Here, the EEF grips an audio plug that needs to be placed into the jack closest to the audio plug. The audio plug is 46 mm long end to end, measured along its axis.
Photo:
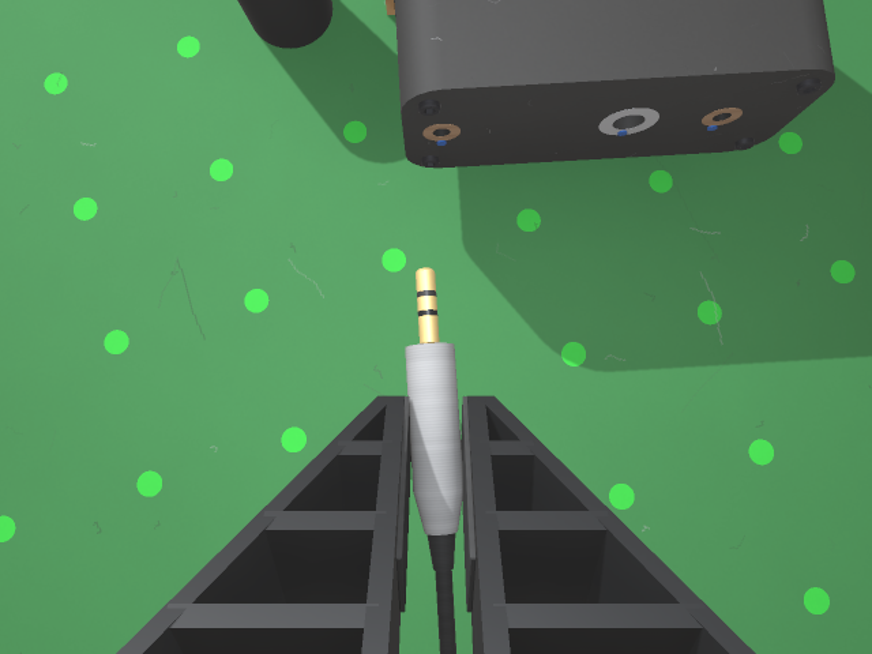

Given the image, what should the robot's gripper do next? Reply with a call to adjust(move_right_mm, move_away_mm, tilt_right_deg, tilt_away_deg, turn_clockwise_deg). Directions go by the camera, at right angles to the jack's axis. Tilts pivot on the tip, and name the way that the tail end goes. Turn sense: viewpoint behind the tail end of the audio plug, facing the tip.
adjust(4.8, 12.7, 0, 0, 0)
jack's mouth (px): (441, 132)
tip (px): (425, 269)
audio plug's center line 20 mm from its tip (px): (431, 380)
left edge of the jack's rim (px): (432, 133)
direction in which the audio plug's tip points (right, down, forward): [-0.06, -0.99, 0.15]
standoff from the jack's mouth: 3.19 cm
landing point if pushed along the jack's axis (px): (415, 104)
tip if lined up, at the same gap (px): (451, 282)
